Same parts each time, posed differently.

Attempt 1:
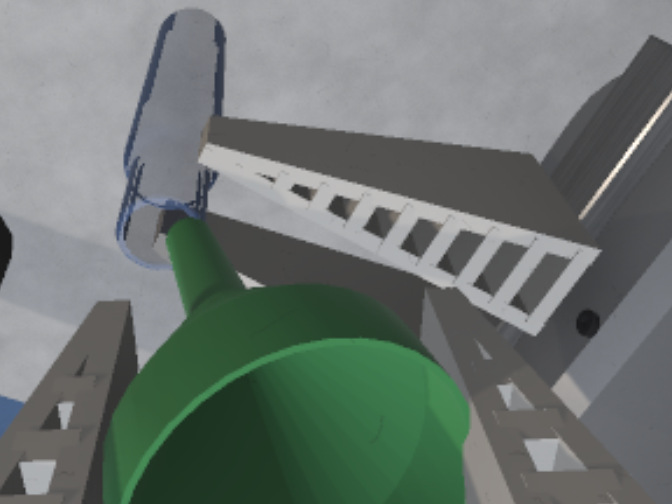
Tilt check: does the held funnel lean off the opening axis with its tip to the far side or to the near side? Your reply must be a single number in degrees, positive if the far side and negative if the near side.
9

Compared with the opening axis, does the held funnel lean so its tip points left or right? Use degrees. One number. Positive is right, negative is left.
-14

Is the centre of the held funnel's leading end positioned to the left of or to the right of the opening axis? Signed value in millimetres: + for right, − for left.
5.1
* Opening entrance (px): (160, 234)
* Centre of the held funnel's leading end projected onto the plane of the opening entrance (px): (189, 234)

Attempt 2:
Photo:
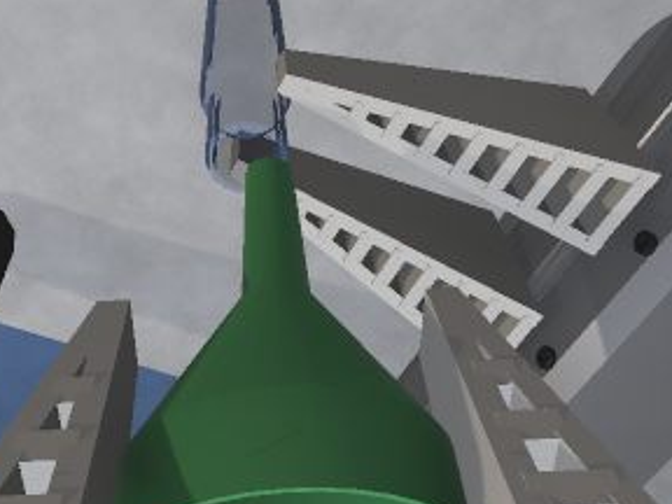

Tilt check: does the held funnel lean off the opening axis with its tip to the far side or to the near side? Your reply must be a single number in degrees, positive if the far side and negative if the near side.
-11

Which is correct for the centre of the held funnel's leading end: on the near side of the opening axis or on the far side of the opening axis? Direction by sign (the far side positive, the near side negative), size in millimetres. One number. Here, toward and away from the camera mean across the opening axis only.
-3.7

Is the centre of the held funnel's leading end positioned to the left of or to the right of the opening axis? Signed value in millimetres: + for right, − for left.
3.8
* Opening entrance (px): (247, 158)
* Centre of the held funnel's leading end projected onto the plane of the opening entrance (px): (266, 141)
